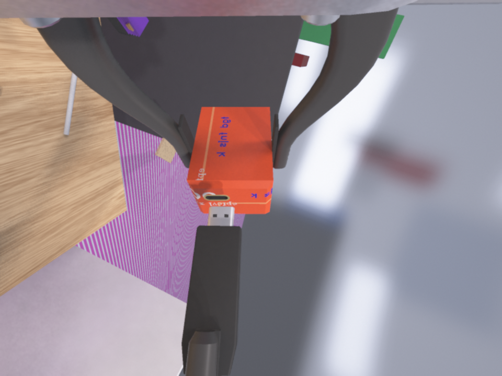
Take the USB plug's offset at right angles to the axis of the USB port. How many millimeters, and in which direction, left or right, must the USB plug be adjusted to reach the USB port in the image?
2 mm, left

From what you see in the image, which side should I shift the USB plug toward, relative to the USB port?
The left

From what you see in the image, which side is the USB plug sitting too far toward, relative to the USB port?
The right

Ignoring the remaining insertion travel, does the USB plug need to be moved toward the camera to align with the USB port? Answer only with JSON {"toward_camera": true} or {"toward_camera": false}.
{"toward_camera": false}

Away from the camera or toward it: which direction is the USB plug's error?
Toward the camera.

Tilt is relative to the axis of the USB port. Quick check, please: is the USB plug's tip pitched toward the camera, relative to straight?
Yes

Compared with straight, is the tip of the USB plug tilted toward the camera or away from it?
The tip is tilted 6° toward the camera.

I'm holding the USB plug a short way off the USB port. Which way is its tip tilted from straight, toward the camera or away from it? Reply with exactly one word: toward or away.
toward
